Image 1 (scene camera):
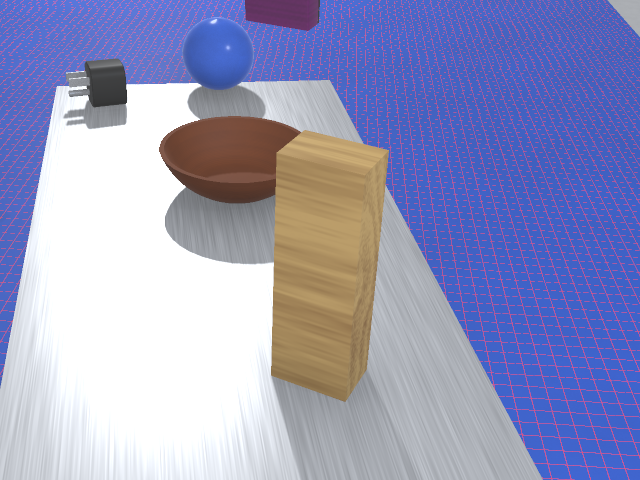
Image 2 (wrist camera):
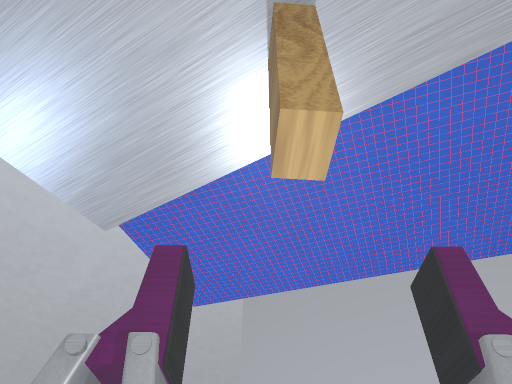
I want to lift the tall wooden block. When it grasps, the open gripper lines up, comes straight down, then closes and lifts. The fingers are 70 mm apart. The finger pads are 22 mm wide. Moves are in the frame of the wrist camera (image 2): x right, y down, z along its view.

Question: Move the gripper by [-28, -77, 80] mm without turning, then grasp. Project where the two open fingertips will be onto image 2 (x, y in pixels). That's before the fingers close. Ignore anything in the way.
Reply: [162, 87] and [298, 87]

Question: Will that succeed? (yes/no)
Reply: no

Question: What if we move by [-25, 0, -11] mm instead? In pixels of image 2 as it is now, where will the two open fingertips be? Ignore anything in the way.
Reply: [96, 273] and [346, 275]

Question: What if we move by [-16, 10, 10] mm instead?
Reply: [147, 289] and [357, 290]

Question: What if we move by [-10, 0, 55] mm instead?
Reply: [189, 242] and [345, 243]

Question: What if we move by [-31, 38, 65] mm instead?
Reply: [148, 319] and [295, 320]

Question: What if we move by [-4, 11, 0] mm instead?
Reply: [177, 302] and [406, 303]

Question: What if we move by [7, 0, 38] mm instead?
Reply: [223, 248] and [396, 249]
